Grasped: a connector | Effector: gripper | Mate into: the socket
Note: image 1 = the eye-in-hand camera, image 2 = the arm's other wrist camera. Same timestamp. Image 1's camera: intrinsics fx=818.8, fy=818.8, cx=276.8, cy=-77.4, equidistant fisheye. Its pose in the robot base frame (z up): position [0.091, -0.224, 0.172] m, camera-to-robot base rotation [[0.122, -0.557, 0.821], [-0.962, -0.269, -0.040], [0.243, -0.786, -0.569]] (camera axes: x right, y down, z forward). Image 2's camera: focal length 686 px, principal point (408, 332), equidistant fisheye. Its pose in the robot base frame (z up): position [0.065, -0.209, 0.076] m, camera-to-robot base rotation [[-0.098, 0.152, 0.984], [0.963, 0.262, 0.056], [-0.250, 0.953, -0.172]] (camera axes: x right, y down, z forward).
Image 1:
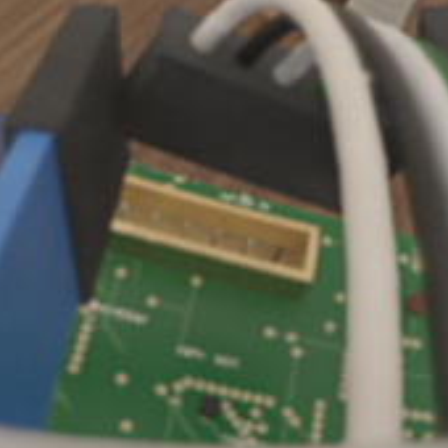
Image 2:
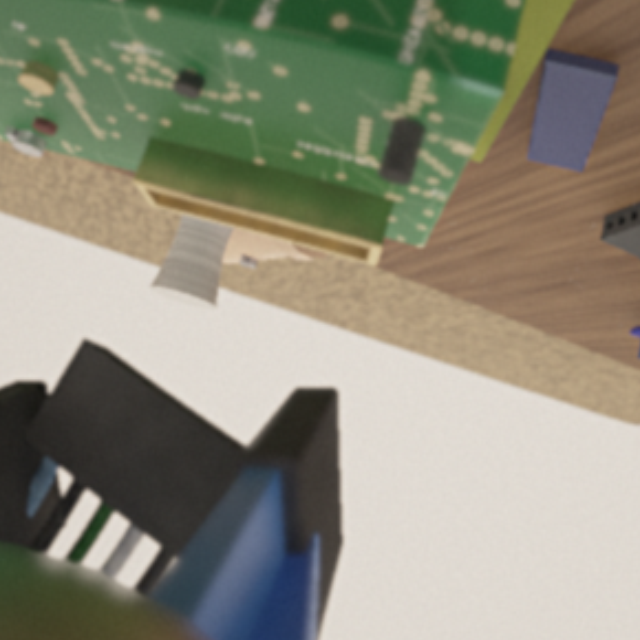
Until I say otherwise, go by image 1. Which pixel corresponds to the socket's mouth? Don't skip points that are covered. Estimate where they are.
(204, 224)
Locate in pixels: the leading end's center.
(233, 156)
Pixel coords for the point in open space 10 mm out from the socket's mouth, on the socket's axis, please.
(214, 194)
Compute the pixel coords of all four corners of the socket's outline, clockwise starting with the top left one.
(106, 174), (310, 231), (305, 271), (92, 213)
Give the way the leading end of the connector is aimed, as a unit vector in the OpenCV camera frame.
[-0.52, 0.68, 0.51]
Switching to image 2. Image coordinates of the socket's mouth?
(256, 224)
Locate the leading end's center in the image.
(188, 408)
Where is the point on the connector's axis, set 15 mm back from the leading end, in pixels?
(138, 490)
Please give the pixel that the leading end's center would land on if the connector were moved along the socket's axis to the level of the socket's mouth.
(249, 208)
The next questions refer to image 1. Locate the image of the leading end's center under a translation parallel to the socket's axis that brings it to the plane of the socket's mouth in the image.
(196, 262)
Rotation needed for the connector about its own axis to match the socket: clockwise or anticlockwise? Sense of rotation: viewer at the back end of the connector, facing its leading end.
Clockwise
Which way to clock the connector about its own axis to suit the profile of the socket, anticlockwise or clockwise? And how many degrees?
Clockwise, 8 degrees
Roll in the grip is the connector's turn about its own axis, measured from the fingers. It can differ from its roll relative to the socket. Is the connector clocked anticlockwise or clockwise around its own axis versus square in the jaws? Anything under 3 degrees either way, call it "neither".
neither
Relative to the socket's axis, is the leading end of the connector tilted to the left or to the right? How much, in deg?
Left, 17 degrees
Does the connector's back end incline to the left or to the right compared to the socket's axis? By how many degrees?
Right, 17 degrees
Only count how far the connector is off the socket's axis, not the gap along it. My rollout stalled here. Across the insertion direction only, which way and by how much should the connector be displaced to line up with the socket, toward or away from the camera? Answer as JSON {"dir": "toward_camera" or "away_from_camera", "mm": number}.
{"dir": "away_from_camera", "mm": 8.4}
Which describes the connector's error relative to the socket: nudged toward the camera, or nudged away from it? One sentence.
It's nudged toward the camera.
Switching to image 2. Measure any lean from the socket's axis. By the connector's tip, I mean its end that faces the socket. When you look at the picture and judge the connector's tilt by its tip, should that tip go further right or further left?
The tip should go further left.
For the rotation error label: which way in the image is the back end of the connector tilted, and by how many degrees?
Left, 17°
